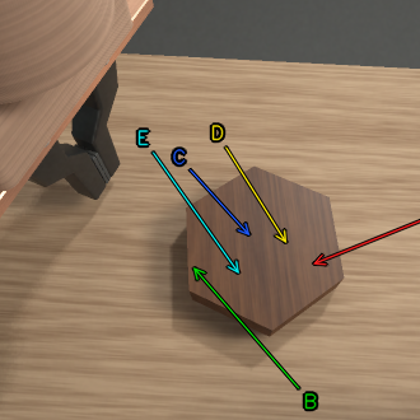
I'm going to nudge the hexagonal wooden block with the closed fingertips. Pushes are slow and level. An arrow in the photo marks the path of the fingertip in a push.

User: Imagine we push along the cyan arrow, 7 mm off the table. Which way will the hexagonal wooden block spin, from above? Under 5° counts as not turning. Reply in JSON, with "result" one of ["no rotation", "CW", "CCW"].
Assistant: {"result": "CCW"}
